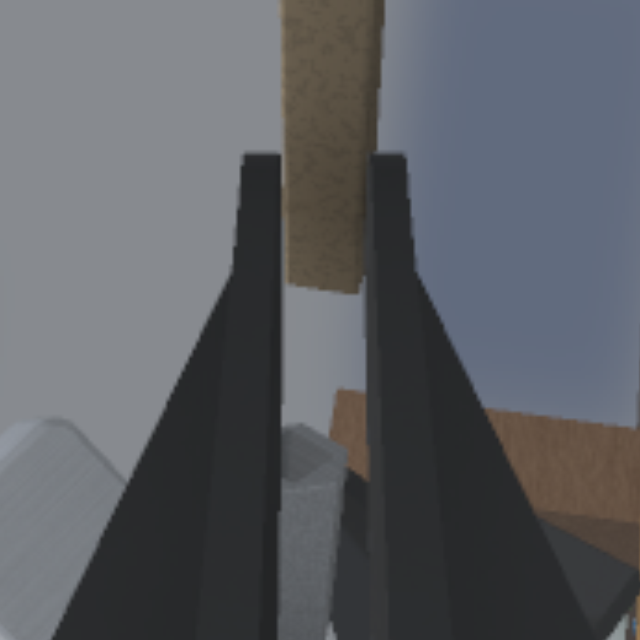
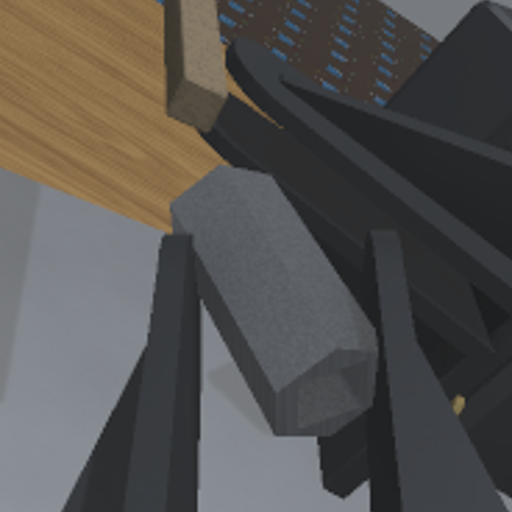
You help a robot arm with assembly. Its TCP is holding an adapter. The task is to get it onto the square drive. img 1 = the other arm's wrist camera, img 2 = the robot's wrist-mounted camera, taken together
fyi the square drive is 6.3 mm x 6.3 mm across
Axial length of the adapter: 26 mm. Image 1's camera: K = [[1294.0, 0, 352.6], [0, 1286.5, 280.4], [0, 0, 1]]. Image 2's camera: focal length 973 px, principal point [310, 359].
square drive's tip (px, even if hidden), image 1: [328, 265]
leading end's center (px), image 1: [291, 455]
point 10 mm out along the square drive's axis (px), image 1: [326, 336]
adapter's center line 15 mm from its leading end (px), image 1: [281, 564]
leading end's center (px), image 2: [221, 211]
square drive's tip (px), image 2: [197, 106]
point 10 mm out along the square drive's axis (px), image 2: [199, 141]
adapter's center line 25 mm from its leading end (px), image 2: [325, 383]
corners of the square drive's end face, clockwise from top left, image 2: [186, 79], [224, 97], [206, 131], [169, 115]
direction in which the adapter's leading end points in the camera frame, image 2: [-0.43, -0.70, 0.57]
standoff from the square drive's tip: 32 mm
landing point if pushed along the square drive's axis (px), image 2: [207, 82]
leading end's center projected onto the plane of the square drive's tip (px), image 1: [288, 258]
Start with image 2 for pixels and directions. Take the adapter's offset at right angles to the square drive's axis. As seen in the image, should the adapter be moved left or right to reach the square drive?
Left
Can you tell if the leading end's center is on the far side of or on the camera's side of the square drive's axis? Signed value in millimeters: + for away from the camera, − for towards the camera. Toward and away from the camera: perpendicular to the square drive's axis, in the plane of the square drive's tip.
-3
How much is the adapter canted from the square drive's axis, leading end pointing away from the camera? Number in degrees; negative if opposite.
-11
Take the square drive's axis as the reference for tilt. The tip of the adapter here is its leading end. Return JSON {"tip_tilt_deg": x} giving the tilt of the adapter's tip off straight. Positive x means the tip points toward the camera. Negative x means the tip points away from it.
{"tip_tilt_deg": 11}
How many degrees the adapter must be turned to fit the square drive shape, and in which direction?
30° clockwise
